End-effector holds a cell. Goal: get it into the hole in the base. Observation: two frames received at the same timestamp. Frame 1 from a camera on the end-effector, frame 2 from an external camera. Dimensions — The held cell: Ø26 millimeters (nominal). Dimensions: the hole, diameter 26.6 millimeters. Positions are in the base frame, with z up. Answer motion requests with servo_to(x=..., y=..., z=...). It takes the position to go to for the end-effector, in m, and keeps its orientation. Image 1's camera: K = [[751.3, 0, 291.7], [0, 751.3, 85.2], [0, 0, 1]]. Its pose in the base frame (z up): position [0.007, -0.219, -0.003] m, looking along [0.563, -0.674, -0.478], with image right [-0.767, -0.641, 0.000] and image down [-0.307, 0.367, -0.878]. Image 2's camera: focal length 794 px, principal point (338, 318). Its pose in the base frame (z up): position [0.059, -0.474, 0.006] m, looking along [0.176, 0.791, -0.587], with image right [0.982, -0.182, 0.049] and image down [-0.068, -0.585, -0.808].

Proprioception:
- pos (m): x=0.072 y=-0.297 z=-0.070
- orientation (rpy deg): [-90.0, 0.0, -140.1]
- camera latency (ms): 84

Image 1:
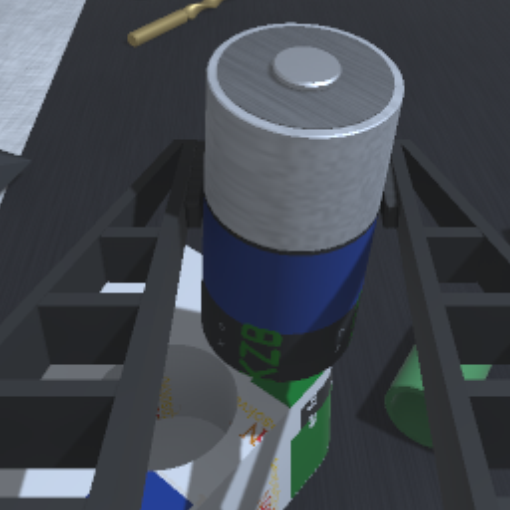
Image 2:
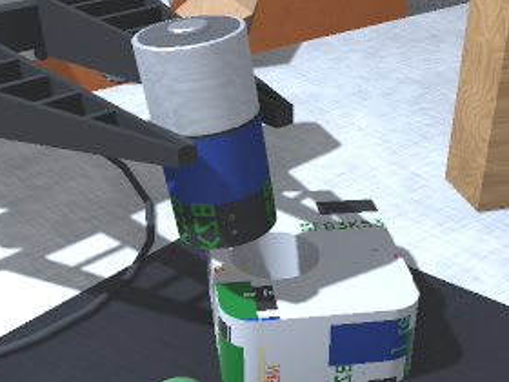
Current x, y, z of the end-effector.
x=0.072 y=-0.297 z=-0.070
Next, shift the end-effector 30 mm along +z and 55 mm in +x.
servo_to(x=0.127, y=-0.297, z=-0.040)
